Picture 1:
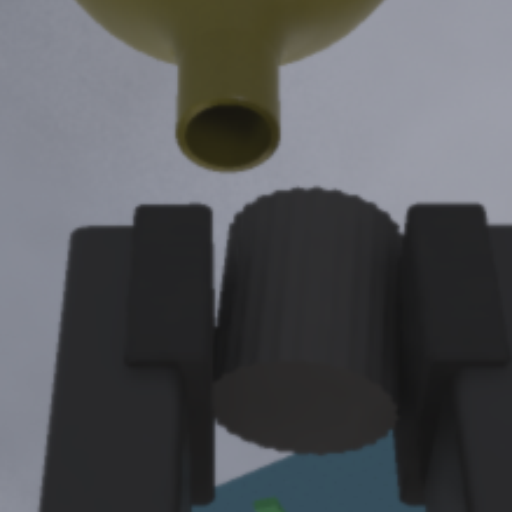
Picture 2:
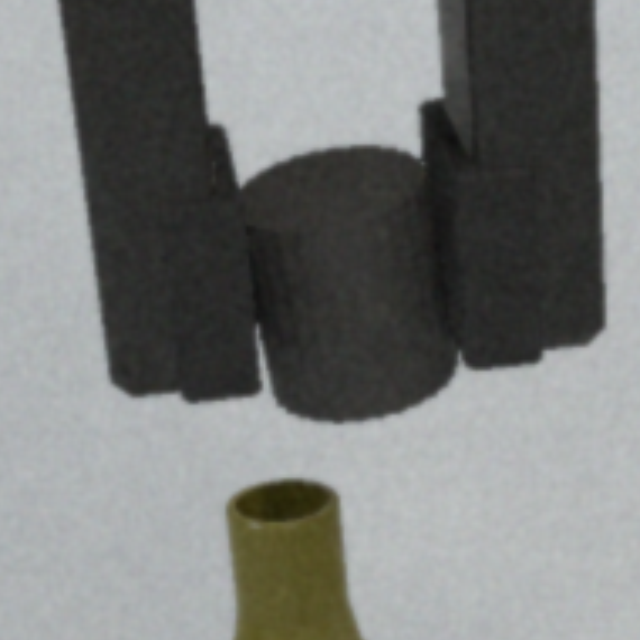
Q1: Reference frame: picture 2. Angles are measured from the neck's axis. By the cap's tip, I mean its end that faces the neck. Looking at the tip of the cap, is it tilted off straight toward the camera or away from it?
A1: Away
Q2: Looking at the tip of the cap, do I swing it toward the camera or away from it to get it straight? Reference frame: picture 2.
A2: Toward
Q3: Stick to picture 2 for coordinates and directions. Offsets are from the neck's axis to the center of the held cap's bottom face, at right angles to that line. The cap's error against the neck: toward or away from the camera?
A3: Toward
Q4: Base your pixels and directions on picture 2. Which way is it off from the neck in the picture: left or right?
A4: Right
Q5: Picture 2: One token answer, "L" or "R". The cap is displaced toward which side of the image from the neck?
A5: R
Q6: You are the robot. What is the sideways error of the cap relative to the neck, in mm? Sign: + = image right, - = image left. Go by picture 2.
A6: +9.2 mm
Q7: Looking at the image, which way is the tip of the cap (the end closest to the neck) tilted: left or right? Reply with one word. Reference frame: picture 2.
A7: right
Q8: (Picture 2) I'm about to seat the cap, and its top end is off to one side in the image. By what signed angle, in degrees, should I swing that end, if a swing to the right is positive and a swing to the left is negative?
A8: 6°
